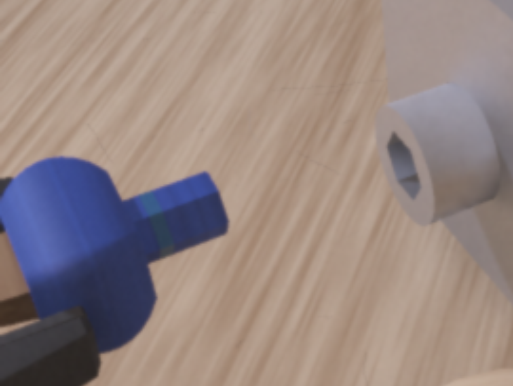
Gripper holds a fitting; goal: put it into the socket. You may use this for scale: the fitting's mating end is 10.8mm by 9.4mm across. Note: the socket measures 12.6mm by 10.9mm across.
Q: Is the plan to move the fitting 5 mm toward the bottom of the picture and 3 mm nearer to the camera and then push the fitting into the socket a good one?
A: Not yet. Swing the fitting's rear end 2 degrees nearer to the camera, pivoting on its tip. Roll it 2 degrees anticlockwise, as seen from its rear end. Then make that move, and slide it straight in.
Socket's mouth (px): [403, 166]
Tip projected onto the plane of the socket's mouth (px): [388, 140]
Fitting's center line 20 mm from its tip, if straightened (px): [88, 248]
